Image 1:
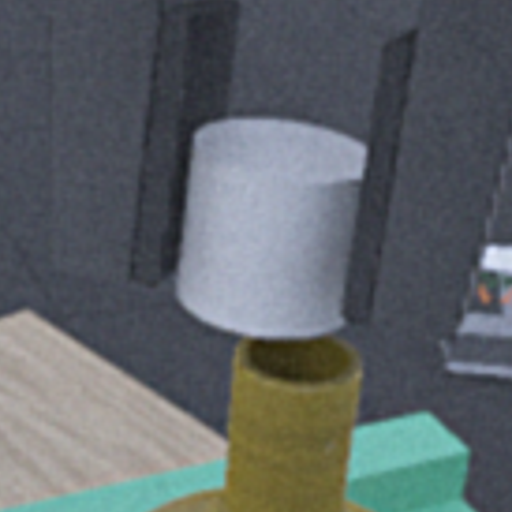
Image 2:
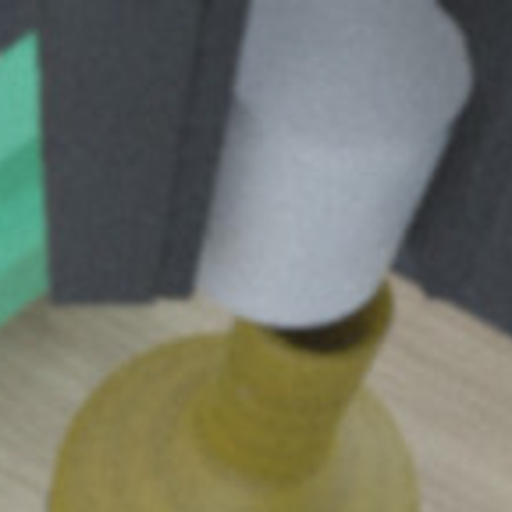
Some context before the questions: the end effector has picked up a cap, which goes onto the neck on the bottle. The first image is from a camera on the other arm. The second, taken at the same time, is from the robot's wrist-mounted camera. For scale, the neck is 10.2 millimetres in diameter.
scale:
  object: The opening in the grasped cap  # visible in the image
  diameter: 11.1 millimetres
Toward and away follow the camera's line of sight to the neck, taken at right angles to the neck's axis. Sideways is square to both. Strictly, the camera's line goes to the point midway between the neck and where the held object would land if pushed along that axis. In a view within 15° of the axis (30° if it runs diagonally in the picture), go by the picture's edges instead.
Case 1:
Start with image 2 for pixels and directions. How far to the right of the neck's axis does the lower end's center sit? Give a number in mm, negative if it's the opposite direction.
-3.9
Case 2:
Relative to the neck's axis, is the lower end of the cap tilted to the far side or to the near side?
near side
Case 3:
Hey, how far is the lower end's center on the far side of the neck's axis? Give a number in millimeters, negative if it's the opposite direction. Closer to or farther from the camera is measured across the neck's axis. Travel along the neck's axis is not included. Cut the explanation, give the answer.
0.1
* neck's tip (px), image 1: (299, 356)
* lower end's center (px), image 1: (264, 302)
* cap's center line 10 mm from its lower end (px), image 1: (280, 182)
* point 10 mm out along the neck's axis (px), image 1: (311, 242)
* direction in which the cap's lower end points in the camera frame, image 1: [-0.13, 0.85, 0.51]
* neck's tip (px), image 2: (320, 299)
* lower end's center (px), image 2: (279, 243)
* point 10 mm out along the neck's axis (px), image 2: (371, 182)
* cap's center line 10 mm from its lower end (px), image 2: (329, 99)
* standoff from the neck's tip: 3.3 mm
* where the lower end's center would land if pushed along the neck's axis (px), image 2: (266, 279)
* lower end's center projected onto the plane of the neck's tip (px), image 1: (260, 339)
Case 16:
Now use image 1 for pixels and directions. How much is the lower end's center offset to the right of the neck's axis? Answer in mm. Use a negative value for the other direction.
-3.2
